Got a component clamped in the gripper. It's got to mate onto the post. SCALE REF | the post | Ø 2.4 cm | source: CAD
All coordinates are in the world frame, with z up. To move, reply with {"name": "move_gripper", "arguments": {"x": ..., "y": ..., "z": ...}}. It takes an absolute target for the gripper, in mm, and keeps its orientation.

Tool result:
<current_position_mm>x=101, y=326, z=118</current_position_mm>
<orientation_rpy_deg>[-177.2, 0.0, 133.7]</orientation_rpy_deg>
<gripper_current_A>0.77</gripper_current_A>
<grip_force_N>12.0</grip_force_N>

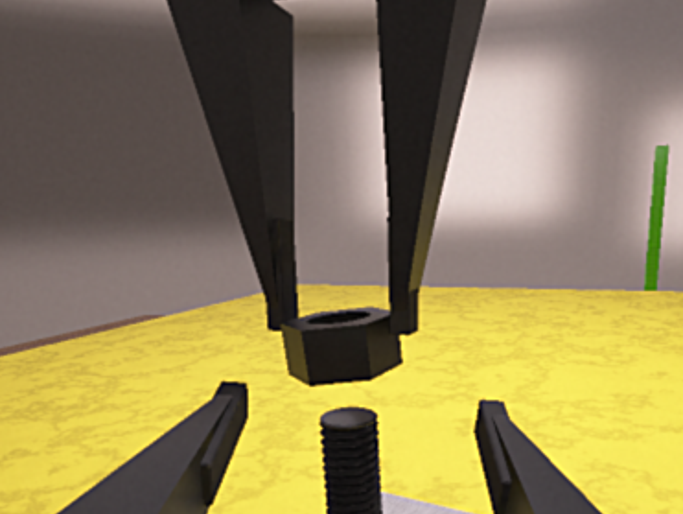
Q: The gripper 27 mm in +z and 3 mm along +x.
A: {"name": "move_gripper", "arguments": {"x": 104, "y": 326, "z": 145}}

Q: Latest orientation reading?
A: [-177.2, 0.0, 133.7]
